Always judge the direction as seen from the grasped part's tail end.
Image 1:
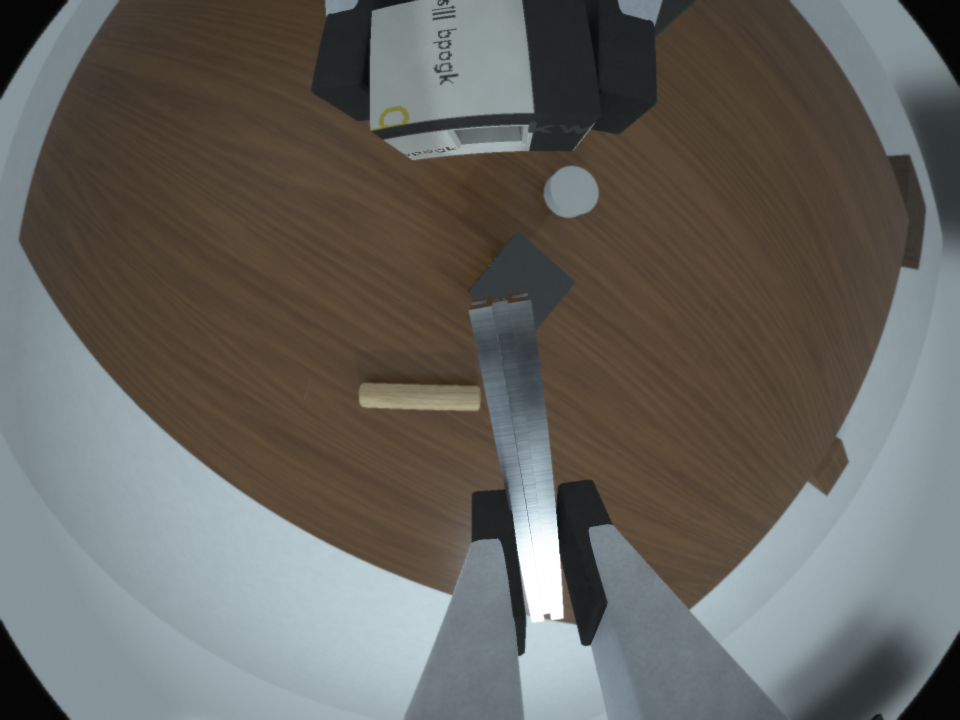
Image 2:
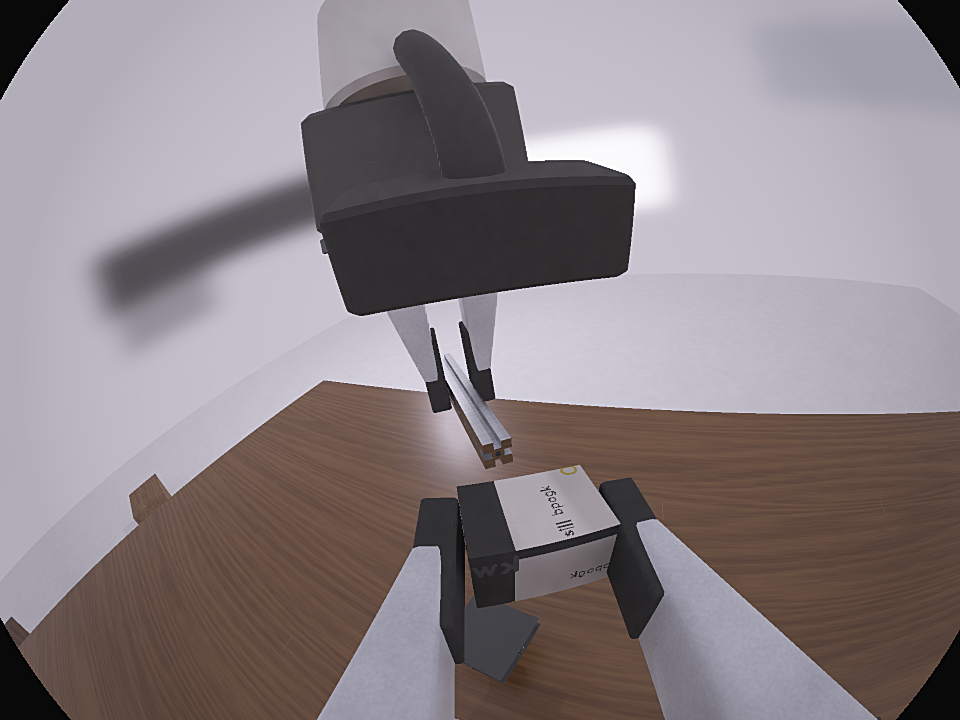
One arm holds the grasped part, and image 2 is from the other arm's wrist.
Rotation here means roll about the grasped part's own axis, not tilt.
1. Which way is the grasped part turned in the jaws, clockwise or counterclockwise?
counterclockwise
